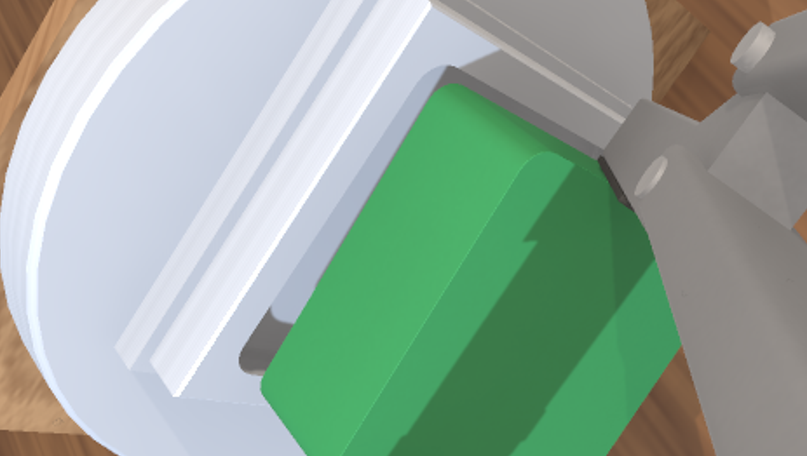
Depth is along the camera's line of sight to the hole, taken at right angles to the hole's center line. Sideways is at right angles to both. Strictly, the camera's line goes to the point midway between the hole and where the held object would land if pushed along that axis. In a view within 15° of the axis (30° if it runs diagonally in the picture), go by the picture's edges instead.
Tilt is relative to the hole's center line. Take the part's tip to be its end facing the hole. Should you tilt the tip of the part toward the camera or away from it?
toward
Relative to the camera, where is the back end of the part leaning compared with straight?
Toward the camera
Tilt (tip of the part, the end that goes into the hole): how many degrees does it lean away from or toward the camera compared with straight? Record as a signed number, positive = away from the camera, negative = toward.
7.3°
